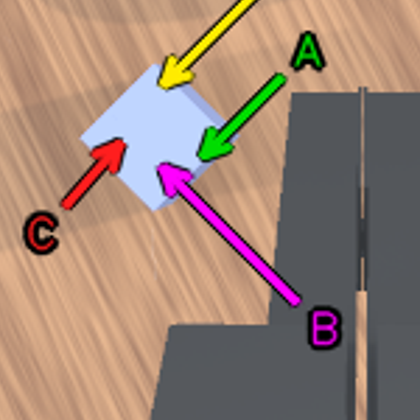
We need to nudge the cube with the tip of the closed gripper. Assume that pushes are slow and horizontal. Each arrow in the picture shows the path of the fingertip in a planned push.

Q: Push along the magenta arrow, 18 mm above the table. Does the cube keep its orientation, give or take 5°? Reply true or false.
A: false
